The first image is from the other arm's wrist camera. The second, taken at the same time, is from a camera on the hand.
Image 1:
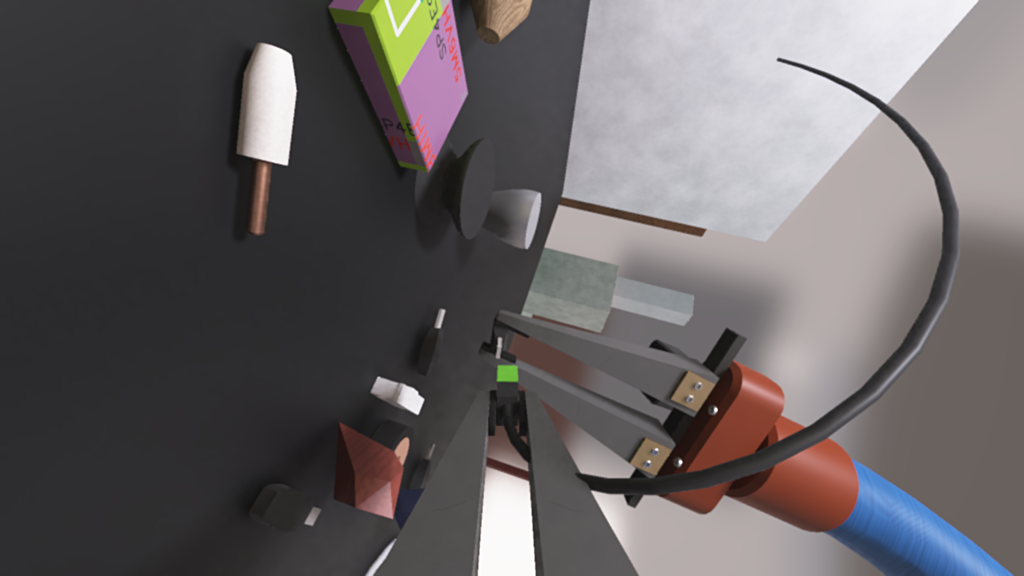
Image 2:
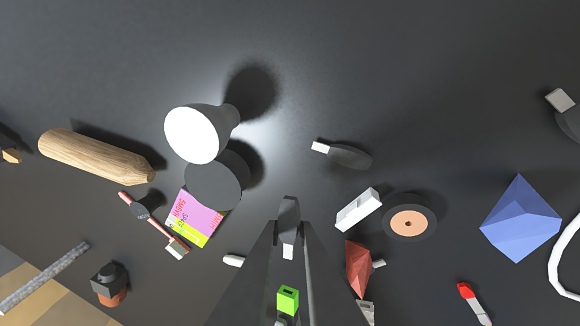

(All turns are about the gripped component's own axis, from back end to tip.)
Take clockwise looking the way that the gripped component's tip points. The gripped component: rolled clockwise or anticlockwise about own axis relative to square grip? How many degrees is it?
17° clockwise

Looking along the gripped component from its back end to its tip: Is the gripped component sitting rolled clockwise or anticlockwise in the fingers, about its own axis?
clockwise

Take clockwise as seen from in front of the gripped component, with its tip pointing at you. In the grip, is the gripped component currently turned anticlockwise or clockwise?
anticlockwise
